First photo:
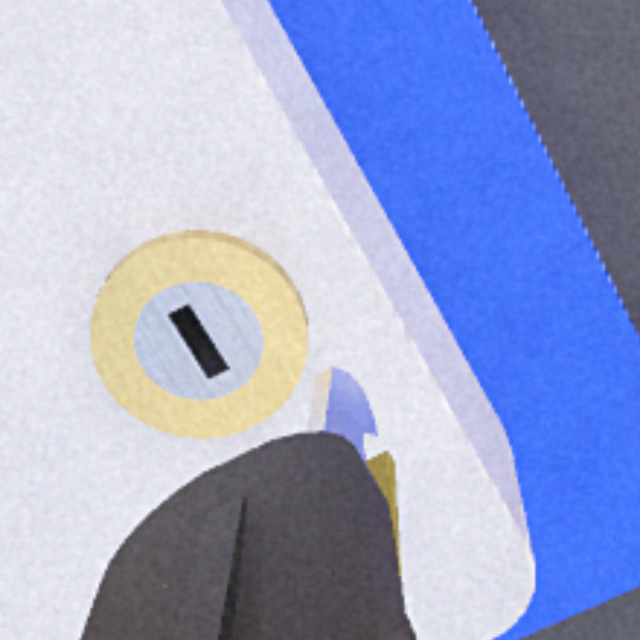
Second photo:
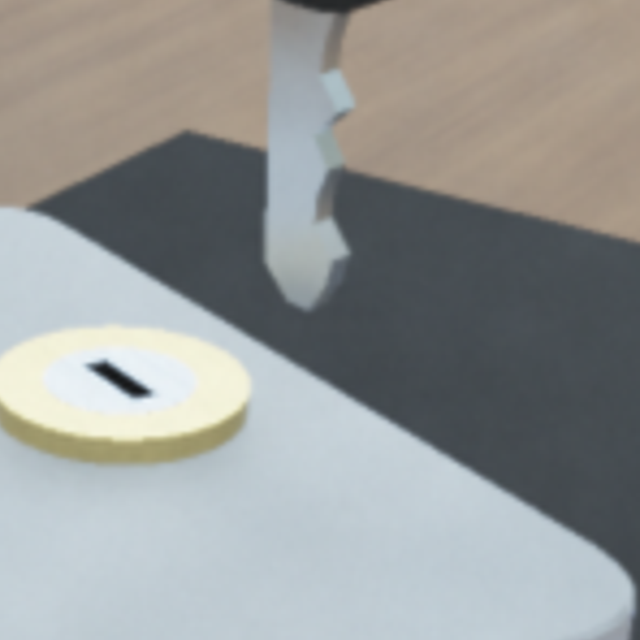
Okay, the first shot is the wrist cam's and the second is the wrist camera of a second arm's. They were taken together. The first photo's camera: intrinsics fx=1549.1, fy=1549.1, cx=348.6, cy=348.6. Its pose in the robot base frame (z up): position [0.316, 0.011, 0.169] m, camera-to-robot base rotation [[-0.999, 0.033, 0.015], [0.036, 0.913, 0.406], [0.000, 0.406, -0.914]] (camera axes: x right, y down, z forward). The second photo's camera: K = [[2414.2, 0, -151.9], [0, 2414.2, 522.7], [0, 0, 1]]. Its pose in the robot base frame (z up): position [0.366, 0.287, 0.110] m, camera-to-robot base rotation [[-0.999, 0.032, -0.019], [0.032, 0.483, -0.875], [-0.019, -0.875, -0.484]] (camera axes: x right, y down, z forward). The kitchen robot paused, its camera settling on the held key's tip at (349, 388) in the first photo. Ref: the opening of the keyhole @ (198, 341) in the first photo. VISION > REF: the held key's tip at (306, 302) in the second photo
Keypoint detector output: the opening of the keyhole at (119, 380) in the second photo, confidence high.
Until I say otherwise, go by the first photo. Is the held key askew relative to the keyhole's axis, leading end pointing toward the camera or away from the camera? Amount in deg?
toward, 2°

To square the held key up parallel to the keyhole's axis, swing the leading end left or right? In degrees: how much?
left, 3°

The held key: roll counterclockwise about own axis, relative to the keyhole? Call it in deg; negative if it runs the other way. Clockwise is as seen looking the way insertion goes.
+8

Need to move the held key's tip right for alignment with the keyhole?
no

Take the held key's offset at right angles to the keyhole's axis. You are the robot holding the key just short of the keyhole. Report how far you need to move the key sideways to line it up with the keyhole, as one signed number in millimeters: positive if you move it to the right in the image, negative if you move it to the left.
-17 mm
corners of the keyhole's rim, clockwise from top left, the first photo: (166, 314), (189, 302), (230, 368), (208, 379)
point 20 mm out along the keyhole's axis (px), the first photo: (181, 421)
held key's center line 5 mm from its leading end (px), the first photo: (347, 409)
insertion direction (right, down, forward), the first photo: [0.00, -0.41, 0.91]
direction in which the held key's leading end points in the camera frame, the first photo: [0.05, -0.43, 0.90]
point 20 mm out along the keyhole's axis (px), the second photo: (127, 182)
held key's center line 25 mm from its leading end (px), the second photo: (313, 43)
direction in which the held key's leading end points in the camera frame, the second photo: [0.07, 0.86, 0.50]
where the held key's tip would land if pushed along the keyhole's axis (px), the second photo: (299, 385)
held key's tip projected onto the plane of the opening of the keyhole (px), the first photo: (349, 355)
